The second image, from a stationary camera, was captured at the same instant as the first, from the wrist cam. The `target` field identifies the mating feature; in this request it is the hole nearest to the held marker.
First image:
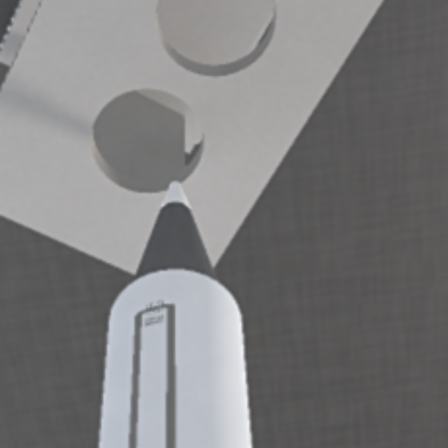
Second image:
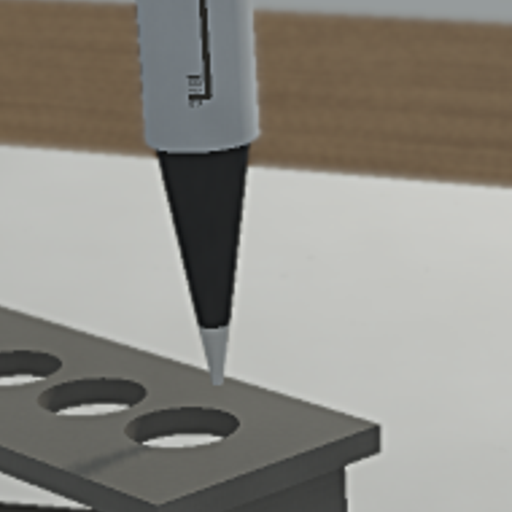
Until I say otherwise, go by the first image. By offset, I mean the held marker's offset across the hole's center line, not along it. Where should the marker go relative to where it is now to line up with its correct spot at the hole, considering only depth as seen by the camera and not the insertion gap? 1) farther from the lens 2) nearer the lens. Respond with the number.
2
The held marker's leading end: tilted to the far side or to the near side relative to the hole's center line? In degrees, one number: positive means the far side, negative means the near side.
0.0
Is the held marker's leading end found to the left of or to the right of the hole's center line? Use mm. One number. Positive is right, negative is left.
3.2
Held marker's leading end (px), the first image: [175, 186]
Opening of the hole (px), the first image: [147, 142]
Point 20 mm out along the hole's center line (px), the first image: [143, 231]
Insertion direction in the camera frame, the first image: [0.00, -0.60, 0.80]
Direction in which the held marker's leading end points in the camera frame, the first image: [0.00, -0.60, 0.80]
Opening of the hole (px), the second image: [181, 426]
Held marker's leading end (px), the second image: [217, 383]
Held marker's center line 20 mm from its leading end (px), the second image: [206, 205]
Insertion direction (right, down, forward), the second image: [0.10, 0.94, 0.33]
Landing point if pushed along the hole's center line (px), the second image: [220, 419]
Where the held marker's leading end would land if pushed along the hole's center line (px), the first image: [175, 169]
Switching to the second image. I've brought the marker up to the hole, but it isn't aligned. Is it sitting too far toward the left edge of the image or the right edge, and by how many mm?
The right edge, 4.2 mm
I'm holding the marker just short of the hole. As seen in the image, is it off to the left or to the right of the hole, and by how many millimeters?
To the right, 4.2 mm
